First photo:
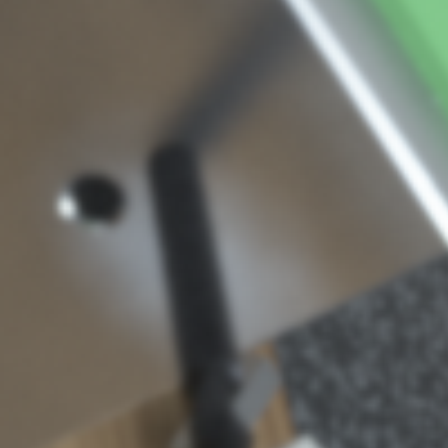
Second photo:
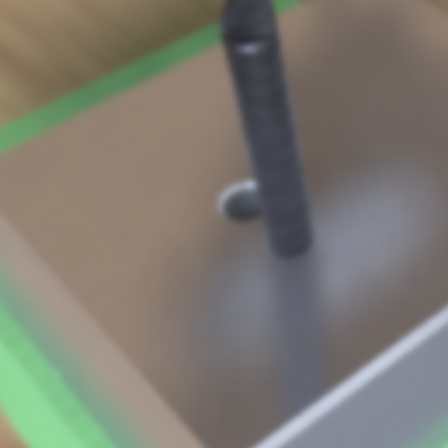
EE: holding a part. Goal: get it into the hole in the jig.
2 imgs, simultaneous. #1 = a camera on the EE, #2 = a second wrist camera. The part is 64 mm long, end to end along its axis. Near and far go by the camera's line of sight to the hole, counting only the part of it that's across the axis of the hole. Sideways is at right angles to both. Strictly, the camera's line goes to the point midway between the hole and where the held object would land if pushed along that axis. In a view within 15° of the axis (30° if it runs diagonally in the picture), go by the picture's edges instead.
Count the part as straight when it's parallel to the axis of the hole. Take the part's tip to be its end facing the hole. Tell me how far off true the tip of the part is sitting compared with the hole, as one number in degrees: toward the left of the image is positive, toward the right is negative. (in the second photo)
-3°
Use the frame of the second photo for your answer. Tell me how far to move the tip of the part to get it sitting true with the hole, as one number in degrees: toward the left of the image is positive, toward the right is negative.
3°
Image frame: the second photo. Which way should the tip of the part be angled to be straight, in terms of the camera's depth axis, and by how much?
Toward the camera, 12°
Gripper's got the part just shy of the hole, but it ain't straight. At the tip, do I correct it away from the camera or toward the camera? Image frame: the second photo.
Toward
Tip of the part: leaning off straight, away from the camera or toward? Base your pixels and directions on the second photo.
Away
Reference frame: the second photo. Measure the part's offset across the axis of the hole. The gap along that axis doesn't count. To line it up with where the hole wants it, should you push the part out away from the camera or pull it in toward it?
Push out
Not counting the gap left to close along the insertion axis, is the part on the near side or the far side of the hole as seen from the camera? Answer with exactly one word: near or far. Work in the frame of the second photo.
near
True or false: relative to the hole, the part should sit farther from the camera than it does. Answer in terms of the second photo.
True
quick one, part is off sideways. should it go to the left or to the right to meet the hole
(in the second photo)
to the left
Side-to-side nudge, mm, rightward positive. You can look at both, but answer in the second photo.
-3.5 mm
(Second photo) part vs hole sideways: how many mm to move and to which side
3.5 mm, left
